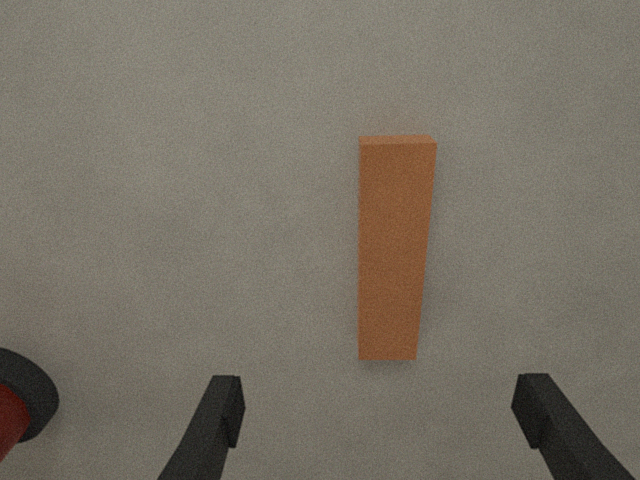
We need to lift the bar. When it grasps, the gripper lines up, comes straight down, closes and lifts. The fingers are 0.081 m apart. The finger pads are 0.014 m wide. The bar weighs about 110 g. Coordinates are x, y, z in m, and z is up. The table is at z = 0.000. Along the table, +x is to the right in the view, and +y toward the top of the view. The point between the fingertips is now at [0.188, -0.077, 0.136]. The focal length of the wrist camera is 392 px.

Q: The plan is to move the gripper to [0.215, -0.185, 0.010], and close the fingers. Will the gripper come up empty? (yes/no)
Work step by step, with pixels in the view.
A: Open fingertips: [330, 364] and [445, 363]
Their height above the table: 0.010 m
Way in: clear.
Between the pads: nothing. They close 0.008 m to the side of it.
Answer: yes
